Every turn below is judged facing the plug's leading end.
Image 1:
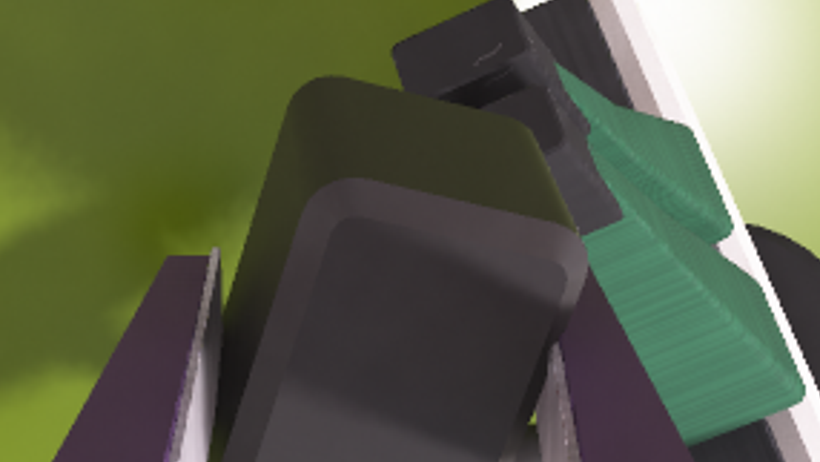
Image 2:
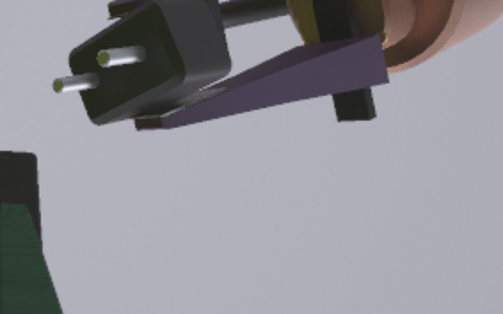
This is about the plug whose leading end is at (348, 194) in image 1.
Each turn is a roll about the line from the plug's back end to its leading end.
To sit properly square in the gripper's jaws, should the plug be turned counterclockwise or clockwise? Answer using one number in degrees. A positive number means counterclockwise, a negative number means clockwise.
-16.6
